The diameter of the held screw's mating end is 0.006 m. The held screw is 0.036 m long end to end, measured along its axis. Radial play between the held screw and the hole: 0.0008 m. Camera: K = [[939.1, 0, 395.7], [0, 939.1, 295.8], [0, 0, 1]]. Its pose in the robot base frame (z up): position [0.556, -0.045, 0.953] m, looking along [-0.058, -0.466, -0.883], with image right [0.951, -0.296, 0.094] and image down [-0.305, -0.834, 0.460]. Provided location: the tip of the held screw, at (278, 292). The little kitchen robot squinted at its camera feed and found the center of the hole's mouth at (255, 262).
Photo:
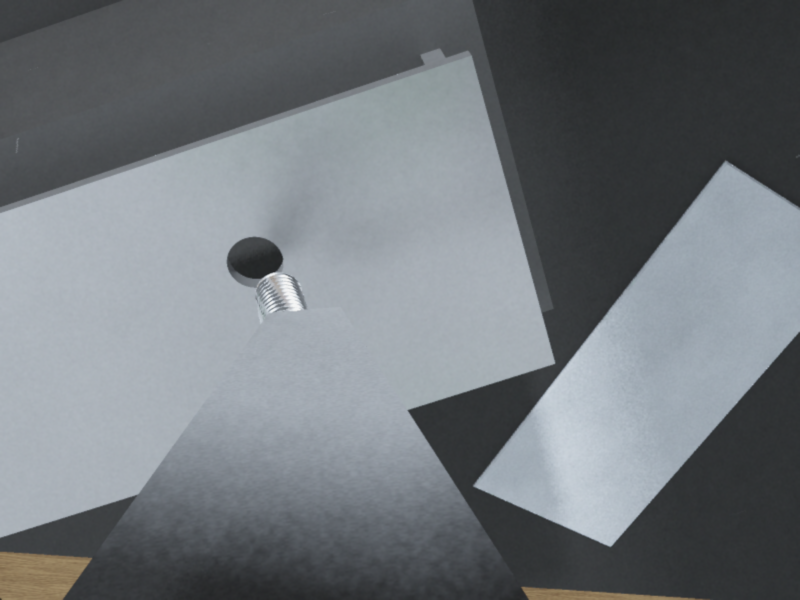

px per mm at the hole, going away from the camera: 6.8
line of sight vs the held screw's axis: 28°
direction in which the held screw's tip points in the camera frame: [-0.22, -0.46, 0.86]

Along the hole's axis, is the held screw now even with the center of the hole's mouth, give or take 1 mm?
no
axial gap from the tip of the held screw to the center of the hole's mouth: 8.3 mm
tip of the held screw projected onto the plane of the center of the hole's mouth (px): (279, 264)
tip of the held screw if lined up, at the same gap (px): (252, 291)

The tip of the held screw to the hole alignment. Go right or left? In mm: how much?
left, 3.2 mm

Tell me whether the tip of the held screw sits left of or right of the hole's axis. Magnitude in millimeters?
right, 3.2 mm

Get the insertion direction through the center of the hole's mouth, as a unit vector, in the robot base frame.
[0.00, 0.00, -1.00]

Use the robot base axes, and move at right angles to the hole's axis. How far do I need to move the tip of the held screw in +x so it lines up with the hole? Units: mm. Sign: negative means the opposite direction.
-2.9

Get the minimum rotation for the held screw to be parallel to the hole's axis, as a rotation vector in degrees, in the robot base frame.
[-3, -7, 0]

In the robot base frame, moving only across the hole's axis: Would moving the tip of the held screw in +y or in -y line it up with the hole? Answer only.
+y

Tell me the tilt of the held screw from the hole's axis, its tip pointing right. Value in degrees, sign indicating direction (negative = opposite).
-7

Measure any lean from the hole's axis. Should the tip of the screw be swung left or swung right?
It should be swung right.
